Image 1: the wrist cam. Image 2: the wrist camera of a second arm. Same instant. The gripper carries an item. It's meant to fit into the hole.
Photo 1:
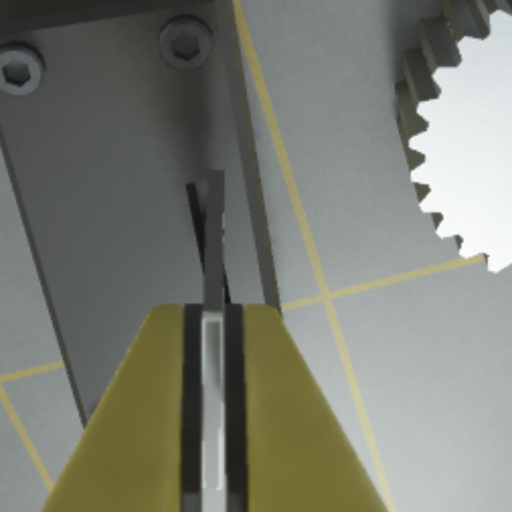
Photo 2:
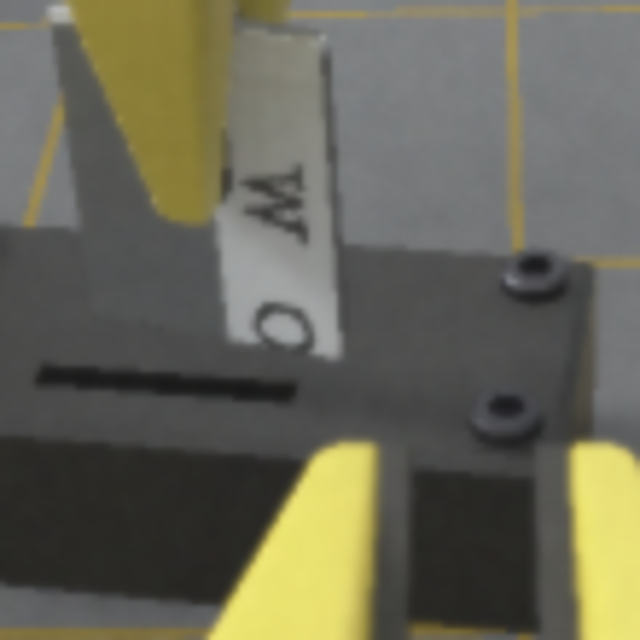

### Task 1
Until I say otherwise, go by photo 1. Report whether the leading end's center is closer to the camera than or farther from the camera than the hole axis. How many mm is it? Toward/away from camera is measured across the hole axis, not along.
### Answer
6.5 mm closer
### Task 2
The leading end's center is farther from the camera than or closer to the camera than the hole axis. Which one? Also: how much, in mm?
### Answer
6.5 mm closer
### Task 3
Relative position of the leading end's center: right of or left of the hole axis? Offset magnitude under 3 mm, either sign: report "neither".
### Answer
neither
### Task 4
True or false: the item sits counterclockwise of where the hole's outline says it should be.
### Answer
False.
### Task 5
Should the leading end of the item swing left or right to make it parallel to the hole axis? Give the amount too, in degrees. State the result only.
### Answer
1° left
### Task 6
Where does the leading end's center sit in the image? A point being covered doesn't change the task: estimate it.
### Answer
x=215, y=251
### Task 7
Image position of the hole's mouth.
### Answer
x=212, y=261
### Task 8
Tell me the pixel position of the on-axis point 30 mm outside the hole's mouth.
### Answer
x=212, y=397
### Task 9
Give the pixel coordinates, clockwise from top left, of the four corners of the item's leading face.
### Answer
x=207, y=169, x=224, y=169, x=223, y=326, x=208, y=326
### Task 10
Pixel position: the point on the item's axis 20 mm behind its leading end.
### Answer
x=213, y=343
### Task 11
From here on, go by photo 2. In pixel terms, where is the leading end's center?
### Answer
x=219, y=331
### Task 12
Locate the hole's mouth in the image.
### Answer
x=164, y=383
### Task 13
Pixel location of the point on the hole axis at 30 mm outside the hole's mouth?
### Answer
x=127, y=109
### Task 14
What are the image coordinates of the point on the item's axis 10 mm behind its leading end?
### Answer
x=208, y=239
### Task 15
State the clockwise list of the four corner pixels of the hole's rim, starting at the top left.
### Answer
x=41, y=364, x=299, y=382, x=292, y=404, x=31, y=385
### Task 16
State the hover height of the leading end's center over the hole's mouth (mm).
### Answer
7.9
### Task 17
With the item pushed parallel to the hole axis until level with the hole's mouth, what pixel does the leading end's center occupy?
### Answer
x=227, y=399
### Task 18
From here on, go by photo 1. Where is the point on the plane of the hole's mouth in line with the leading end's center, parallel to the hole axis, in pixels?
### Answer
x=215, y=220
